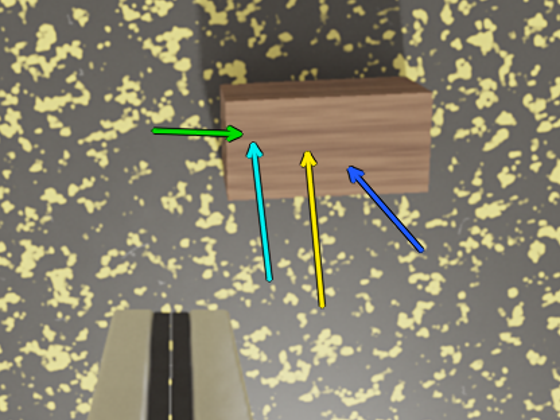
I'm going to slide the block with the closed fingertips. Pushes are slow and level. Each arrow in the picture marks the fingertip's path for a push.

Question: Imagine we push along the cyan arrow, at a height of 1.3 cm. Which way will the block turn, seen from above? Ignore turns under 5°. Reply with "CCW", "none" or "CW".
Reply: CW
